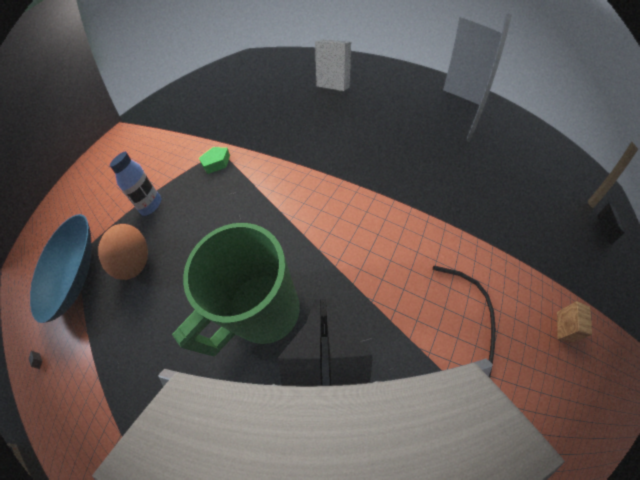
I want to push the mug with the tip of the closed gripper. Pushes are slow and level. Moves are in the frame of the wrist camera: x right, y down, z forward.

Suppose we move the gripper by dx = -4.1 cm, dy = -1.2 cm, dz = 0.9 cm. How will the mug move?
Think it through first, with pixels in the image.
The push goes from (323, 308) to (268, 288).
In the image, it goes mostly left.
The center of mass is at (246, 300). Projected to the push's height, it's at (242, 295).
The push's line passes above the center of mass.
Pushing left, above the center of mass, turns it counterclockwise.
Answer: It slides, and turns counterclockwise by about 15° (seen from above).
